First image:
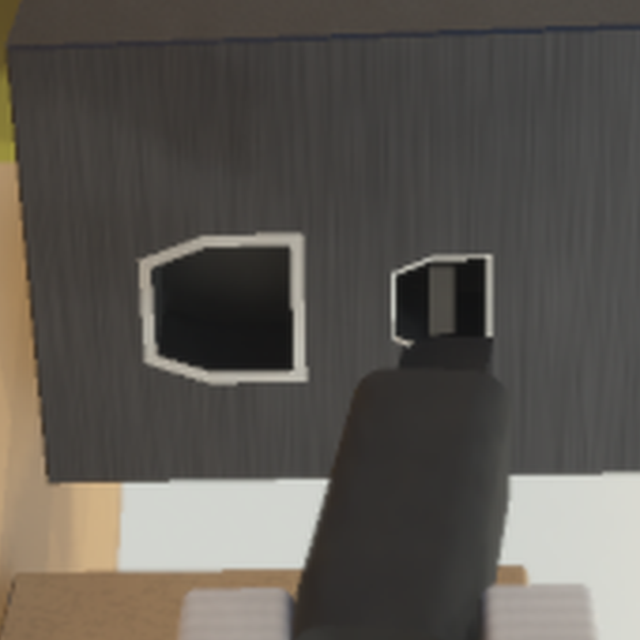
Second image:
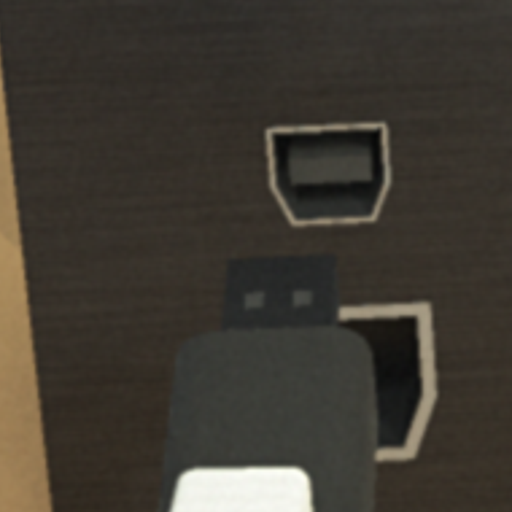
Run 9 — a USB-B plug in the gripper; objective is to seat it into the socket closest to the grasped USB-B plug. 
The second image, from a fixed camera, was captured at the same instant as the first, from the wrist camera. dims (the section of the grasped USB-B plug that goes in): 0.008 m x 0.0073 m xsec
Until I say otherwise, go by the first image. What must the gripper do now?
Swing the USB-B plug's tail end 7° right, pivoting on its leading end. Shift the USB-B plug 2.5 mm away from the camera. Then push it straight in.
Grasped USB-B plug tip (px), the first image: [447, 379]
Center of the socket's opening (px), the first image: [441, 305]
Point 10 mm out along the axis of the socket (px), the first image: [444, 355]
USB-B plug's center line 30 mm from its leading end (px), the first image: [406, 564]
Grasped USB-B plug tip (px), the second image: [285, 293]
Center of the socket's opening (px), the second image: [330, 174]
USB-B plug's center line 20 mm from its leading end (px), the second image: [272, 458]
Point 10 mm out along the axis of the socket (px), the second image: [325, 233]
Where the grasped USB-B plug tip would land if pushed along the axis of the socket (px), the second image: [297, 175]
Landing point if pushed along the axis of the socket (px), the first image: [442, 278]
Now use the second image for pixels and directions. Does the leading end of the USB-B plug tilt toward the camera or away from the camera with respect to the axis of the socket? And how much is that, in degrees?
Toward, 7°
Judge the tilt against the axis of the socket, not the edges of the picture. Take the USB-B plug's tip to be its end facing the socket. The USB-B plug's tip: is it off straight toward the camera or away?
Toward, by 7°.
